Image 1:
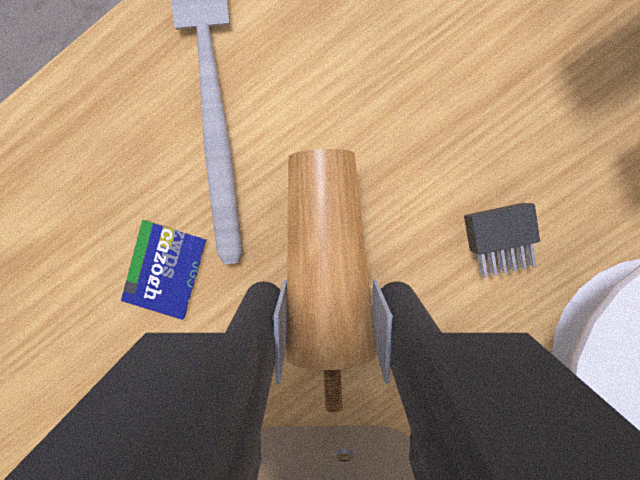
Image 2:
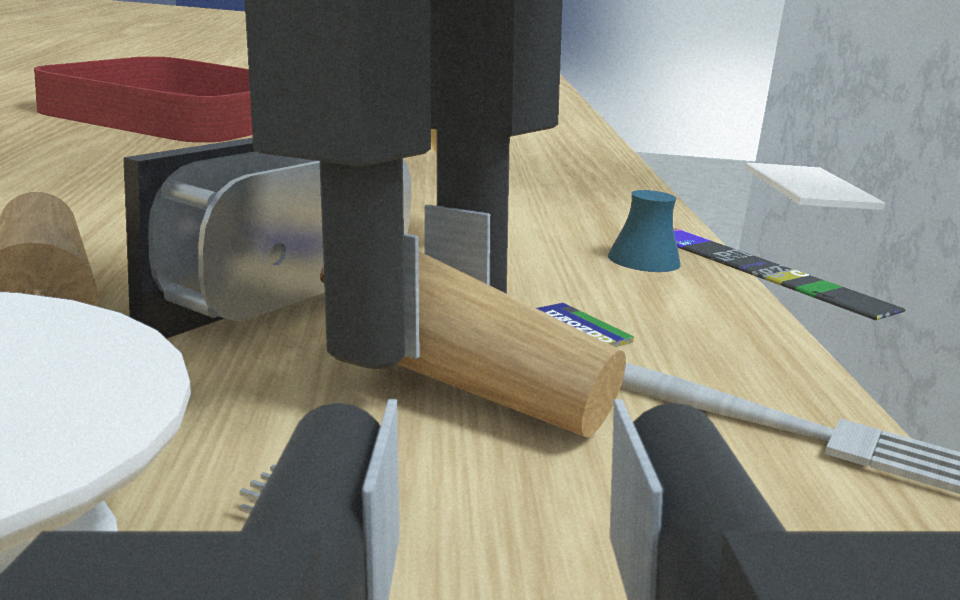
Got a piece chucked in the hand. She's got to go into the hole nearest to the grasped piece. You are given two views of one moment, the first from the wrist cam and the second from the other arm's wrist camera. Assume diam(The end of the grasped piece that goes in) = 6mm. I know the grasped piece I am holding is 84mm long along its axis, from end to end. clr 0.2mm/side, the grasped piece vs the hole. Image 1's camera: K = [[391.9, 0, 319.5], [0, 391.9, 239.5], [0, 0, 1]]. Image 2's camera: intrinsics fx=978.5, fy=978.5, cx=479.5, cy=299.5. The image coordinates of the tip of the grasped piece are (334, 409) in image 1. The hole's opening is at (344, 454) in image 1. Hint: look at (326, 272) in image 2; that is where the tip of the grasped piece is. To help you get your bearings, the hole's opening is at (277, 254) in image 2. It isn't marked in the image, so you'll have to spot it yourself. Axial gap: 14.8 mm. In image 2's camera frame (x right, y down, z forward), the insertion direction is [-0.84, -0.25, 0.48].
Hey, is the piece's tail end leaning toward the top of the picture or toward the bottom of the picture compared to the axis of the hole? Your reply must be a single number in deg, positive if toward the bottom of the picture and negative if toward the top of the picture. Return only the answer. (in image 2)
5
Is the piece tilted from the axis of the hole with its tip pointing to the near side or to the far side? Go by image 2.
Near side
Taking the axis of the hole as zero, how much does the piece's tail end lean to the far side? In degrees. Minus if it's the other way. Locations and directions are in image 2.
4
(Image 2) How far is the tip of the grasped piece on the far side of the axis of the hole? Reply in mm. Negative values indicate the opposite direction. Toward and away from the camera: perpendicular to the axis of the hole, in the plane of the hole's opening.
3.6
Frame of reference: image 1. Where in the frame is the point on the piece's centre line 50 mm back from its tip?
(326, 259)
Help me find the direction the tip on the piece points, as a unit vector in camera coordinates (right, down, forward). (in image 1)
[0.05, 1.00, 0.02]
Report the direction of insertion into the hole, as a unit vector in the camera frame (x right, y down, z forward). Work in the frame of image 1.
[0.02, 0.99, 0.13]
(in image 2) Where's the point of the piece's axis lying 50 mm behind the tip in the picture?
(482, 340)
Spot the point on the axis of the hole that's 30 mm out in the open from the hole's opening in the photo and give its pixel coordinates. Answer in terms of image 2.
(363, 281)
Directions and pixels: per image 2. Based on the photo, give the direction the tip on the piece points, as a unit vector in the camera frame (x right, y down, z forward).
[-0.84, -0.35, 0.42]
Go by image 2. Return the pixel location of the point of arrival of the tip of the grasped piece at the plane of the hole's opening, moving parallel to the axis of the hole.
(285, 259)
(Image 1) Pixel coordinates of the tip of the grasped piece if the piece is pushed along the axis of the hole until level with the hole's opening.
(334, 450)
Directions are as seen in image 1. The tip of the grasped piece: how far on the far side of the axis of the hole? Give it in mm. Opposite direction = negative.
2.1
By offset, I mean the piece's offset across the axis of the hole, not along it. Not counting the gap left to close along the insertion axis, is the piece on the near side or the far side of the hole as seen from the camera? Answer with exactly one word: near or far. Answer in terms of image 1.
far
